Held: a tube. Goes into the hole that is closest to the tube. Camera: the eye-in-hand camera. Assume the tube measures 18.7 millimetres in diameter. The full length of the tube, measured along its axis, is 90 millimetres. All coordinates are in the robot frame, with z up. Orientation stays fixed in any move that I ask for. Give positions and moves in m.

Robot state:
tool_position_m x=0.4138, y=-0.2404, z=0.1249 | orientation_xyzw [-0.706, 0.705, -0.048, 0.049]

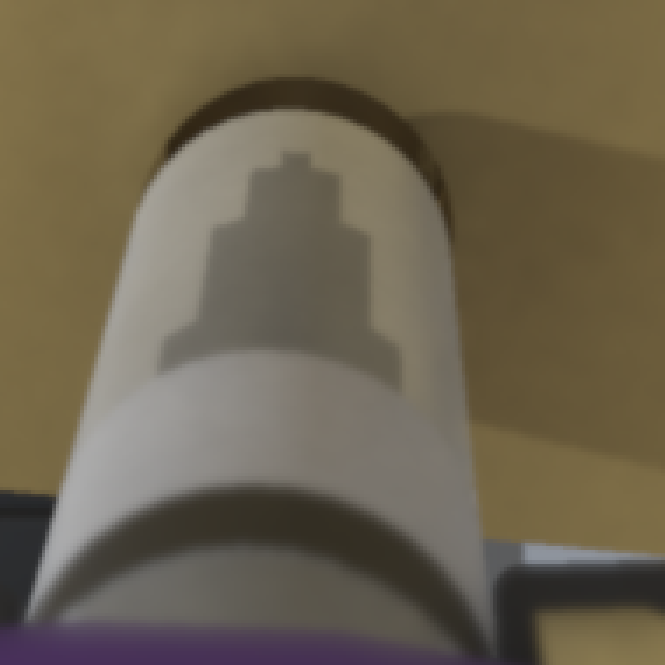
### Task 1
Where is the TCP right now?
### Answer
x=0.4138, y=-0.2404, z=0.1249
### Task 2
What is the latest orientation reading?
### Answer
[-0.706, 0.705, -0.048, 0.049]
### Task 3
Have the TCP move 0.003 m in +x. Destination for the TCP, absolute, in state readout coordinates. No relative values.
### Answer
x=0.4168, y=-0.2404, z=0.1249
